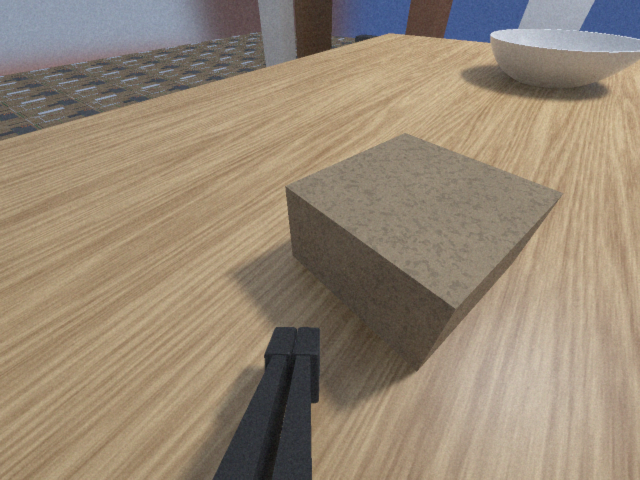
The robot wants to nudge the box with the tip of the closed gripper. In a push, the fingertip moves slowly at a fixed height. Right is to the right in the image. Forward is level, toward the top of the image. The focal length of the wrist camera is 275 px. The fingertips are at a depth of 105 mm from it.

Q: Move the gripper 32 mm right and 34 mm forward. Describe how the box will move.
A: It slides along with almost no turn.

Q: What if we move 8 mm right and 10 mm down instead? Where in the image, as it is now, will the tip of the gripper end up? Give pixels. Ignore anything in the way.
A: (319, 358)

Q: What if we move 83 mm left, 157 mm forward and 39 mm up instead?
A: (187, 102)

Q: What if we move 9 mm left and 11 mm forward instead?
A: (276, 322)
